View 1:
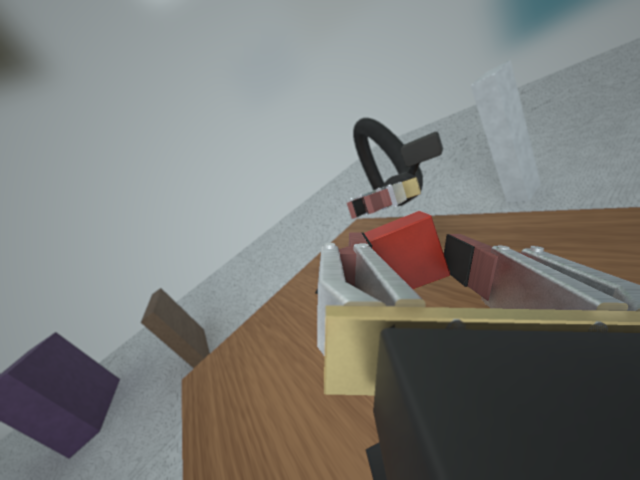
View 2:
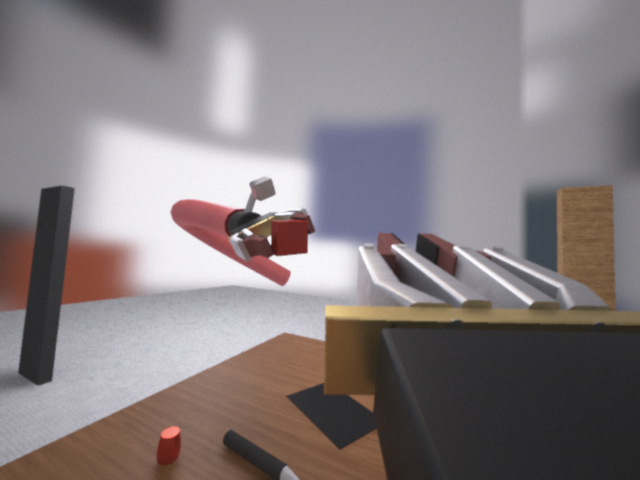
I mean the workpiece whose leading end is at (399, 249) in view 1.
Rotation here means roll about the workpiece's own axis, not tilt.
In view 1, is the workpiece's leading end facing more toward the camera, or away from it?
away

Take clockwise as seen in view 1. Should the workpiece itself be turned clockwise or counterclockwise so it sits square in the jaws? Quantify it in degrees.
24° clockwise
